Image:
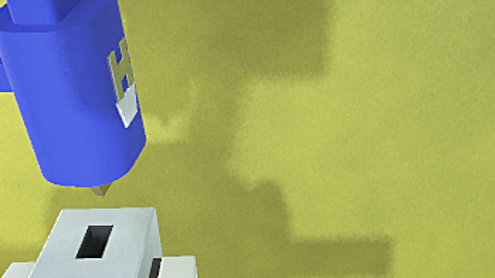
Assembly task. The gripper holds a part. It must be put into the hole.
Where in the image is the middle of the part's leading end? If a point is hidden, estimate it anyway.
(105, 188)
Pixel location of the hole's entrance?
(95, 241)
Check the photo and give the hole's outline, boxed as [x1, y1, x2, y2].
[77, 226, 111, 257]
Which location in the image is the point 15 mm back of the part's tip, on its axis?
(80, 98)
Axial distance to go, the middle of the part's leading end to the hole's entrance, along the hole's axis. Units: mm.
6 mm
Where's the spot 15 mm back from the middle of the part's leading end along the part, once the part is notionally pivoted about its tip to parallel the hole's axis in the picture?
(85, 93)
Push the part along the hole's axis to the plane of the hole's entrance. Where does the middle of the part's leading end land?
(112, 224)
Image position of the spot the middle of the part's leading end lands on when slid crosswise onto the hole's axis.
(87, 204)
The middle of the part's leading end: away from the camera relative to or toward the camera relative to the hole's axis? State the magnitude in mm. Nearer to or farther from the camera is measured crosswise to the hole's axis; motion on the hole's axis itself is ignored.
4 mm away
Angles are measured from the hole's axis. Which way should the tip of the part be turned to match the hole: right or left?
Left
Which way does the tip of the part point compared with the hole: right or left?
Right
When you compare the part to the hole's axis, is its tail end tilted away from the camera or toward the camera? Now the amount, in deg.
6° toward
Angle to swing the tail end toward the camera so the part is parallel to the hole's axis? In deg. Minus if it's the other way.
-6
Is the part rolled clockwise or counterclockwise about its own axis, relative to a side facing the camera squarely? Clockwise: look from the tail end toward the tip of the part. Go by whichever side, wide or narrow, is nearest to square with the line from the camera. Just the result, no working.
Clockwise
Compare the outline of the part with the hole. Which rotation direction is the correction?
Counterclockwise
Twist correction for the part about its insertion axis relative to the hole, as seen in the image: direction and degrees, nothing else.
counterclockwise 11°
